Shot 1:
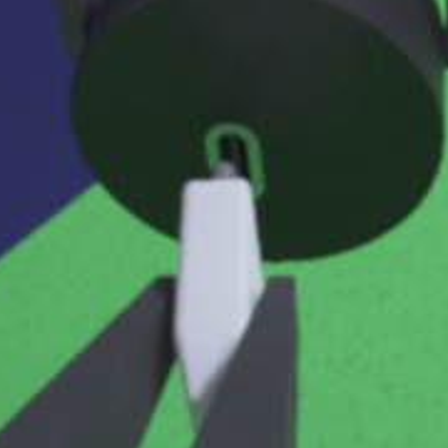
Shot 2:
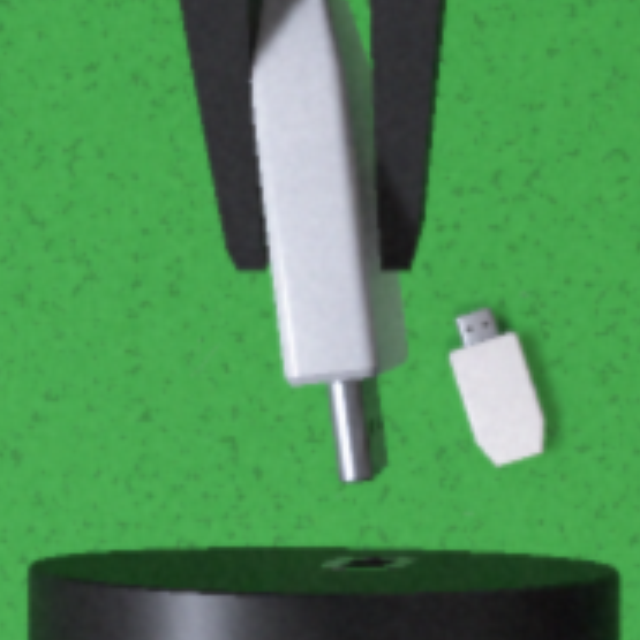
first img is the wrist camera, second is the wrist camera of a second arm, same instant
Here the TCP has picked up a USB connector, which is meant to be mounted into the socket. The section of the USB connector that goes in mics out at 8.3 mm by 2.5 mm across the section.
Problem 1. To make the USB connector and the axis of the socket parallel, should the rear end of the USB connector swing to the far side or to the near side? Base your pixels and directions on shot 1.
far side

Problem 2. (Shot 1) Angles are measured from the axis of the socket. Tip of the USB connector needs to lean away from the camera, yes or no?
No

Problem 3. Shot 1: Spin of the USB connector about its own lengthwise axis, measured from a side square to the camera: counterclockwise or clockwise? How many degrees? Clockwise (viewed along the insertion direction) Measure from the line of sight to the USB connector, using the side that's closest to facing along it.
8° counterclockwise

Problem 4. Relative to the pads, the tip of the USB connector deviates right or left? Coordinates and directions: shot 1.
left

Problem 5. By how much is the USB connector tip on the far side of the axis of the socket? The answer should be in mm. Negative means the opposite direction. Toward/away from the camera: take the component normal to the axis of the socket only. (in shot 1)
-1.7

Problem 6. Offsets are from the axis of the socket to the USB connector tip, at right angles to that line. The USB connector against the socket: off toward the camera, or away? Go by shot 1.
toward the camera
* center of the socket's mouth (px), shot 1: (234, 164)
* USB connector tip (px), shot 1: (226, 193)
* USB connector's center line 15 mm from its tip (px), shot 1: (222, 293)
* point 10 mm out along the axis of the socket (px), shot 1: (222, 232)
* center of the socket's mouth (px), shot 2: (369, 563)
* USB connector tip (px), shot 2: (364, 475)
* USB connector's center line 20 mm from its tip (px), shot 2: (328, 183)
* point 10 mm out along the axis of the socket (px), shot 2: (370, 418)
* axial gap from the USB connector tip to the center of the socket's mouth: 6.1 mm
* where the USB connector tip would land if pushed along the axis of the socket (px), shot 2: (364, 564)
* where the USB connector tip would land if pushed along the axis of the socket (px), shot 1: (233, 152)
